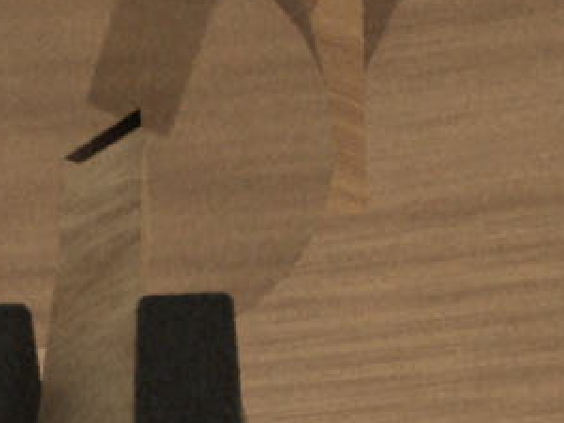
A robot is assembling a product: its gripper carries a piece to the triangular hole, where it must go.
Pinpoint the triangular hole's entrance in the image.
(117, 153)
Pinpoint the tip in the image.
(120, 166)
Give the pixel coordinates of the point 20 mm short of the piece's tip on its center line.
(116, 249)
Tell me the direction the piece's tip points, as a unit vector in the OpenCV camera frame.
[0.00, -0.54, 0.84]
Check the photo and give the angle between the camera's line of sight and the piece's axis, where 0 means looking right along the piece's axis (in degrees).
27 degrees
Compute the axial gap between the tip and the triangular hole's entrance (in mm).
5 mm
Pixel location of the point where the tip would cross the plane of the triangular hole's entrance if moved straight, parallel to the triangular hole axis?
(121, 148)
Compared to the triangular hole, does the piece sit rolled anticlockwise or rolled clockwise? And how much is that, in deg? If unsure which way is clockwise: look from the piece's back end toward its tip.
Clockwise, 2 degrees
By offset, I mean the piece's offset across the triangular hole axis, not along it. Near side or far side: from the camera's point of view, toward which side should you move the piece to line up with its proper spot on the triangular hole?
Far side
